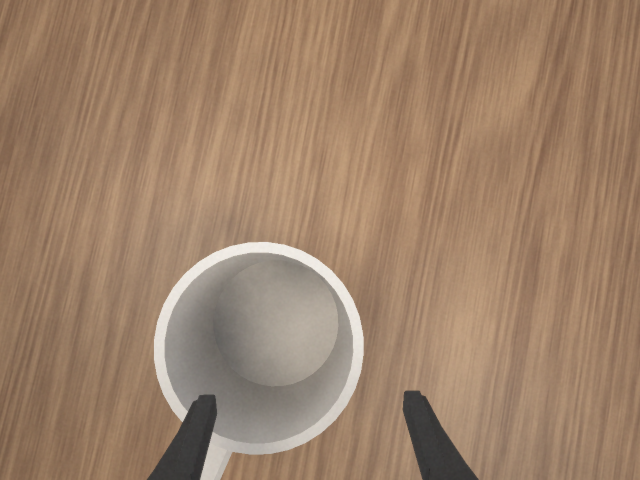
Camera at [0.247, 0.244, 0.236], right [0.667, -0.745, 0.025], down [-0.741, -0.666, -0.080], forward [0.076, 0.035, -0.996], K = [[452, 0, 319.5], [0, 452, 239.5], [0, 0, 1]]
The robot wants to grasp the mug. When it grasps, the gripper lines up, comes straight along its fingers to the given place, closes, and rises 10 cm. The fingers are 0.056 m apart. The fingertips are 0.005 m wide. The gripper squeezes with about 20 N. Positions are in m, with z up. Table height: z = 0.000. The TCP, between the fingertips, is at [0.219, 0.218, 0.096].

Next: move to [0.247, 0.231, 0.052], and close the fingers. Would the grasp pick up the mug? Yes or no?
Yes
